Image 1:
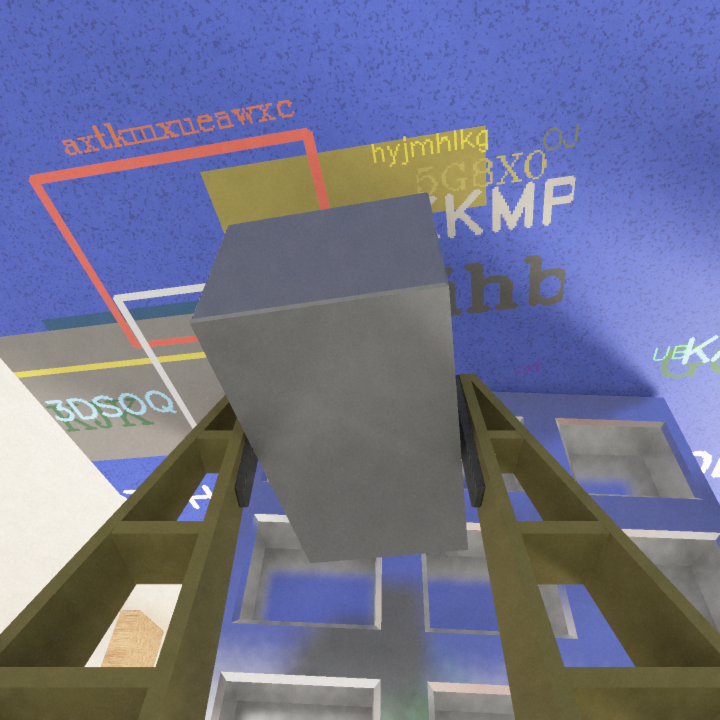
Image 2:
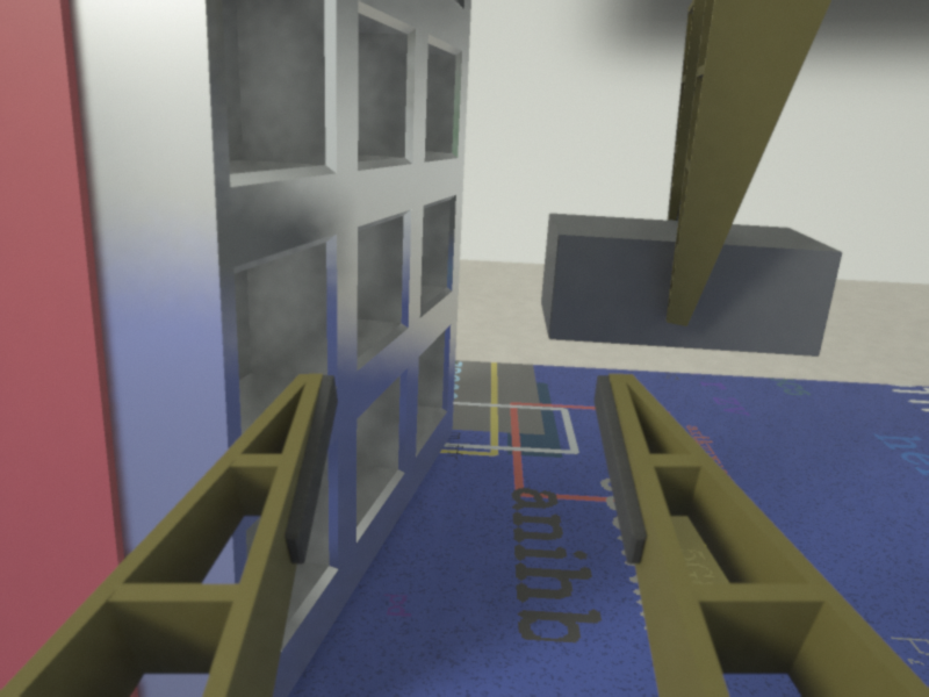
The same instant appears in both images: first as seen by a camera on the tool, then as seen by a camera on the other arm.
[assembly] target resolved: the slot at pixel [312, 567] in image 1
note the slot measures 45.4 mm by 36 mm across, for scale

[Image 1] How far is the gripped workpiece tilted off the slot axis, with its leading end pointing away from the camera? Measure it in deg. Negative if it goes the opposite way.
-1
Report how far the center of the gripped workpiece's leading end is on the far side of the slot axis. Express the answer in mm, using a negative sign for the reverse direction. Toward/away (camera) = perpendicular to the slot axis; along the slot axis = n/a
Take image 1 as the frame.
-2.4
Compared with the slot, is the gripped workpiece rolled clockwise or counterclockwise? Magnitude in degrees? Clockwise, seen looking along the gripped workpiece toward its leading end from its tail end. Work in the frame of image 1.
2° counterclockwise
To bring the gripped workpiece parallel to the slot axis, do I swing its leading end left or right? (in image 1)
left
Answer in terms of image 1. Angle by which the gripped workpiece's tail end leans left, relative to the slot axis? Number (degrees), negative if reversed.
+10
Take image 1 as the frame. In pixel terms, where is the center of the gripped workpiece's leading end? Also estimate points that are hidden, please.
[385, 503]
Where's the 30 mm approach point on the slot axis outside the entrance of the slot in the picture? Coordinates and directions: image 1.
[307, 523]
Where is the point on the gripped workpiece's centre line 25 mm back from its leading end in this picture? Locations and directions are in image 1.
[372, 451]
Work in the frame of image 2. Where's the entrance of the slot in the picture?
[439, 252]
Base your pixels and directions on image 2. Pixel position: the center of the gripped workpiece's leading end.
[548, 272]
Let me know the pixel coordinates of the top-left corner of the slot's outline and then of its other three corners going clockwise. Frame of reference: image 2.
[424, 210], [455, 199], [451, 287], [421, 311]
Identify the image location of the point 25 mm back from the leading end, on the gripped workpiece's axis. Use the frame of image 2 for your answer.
[622, 277]
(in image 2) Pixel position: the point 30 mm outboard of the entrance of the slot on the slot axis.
[517, 259]
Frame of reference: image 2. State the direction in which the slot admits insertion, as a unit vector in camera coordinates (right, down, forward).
[-0.98, -0.11, 0.19]
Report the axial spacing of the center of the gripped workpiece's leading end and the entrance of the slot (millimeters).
44.4
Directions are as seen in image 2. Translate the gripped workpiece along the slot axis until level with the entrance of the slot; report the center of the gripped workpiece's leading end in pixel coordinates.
[422, 261]
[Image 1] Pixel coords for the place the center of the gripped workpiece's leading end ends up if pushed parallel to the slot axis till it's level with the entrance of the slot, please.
[380, 571]
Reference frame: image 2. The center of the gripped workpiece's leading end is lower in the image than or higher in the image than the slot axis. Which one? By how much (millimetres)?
3.7 mm lower
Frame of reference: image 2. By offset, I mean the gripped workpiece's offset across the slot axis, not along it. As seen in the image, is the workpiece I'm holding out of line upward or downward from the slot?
downward
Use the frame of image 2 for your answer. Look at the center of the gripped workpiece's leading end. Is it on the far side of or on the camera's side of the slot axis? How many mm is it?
23.9 mm to the camera's side
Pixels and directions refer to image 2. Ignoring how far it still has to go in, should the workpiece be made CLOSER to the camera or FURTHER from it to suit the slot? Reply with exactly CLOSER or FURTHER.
FURTHER
